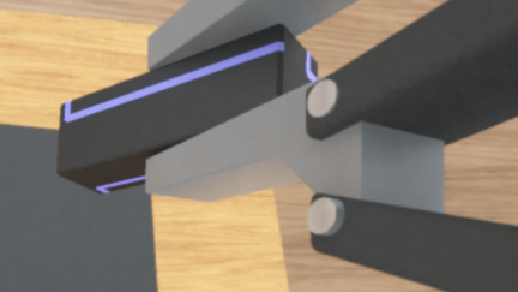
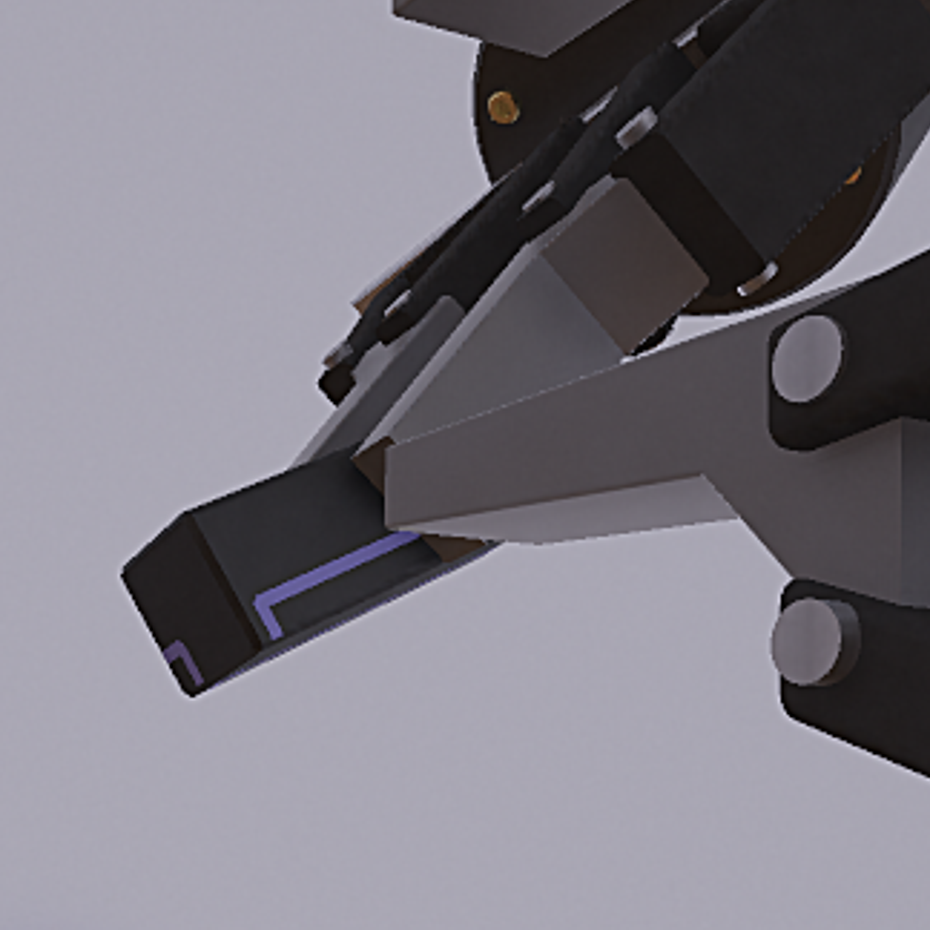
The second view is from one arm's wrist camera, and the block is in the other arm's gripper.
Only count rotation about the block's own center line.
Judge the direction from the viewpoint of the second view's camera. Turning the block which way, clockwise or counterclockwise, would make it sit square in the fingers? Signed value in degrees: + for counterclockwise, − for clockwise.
-5

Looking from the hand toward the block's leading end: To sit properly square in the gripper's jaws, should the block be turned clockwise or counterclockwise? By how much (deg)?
Counterclockwise, 5°
